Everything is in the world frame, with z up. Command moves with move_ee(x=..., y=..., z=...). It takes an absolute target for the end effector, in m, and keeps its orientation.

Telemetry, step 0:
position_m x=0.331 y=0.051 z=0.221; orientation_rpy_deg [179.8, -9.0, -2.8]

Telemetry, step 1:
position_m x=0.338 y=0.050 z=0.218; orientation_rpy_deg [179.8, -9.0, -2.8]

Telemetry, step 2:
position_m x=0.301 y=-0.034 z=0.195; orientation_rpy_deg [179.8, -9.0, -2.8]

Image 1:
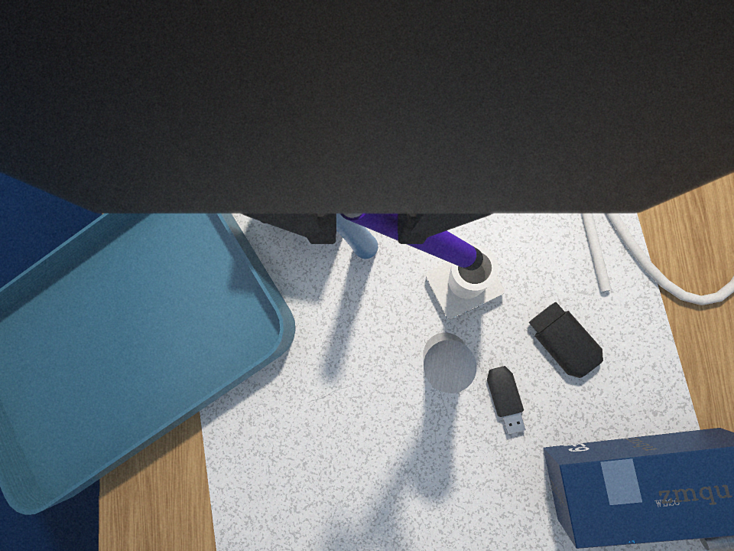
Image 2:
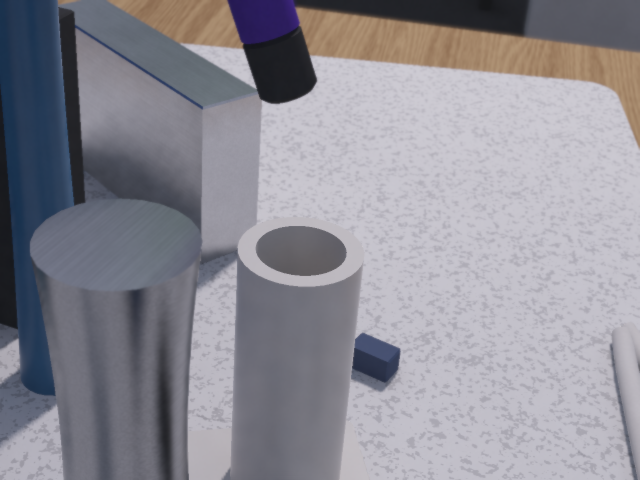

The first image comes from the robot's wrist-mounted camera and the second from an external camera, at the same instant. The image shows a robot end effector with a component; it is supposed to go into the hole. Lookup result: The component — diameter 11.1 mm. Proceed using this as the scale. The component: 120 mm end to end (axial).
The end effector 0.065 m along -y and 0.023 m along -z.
move_ee(x=0.301, y=-0.099, z=0.172)
